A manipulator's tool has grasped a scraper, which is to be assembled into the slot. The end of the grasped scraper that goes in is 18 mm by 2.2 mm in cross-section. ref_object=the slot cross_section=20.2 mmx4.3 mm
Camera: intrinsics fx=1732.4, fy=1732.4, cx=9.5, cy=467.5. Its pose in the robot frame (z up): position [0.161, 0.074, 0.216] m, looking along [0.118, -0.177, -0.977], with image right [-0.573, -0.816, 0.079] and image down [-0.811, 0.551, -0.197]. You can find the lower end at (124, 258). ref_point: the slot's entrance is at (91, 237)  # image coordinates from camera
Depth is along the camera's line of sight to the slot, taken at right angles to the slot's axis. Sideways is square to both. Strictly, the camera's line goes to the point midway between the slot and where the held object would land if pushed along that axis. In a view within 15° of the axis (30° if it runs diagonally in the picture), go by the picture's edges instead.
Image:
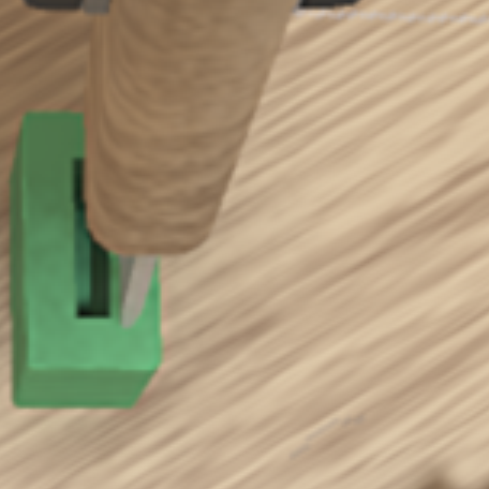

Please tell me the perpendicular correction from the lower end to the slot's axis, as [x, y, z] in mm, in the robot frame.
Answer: [4.9, 0.8, 0.0]
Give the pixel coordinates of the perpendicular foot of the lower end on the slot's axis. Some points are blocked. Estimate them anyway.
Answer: (95, 229)
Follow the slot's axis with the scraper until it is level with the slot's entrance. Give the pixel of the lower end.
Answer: (120, 266)
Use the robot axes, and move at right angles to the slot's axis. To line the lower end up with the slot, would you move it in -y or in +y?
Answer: +y
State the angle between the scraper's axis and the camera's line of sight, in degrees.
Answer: 19°
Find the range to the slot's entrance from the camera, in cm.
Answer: 20.9 cm
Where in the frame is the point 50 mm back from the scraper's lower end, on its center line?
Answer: (165, 80)
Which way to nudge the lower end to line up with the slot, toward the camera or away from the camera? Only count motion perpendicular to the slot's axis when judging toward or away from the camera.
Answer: away
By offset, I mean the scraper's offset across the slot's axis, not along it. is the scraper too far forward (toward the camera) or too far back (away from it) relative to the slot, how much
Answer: too far forward, 2.0 mm
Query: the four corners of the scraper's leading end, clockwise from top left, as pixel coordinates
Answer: (118, 190), (127, 190), (130, 327), (121, 327)
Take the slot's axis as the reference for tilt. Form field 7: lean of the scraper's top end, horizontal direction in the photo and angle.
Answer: Left, 4°
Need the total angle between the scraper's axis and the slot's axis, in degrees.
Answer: 4°
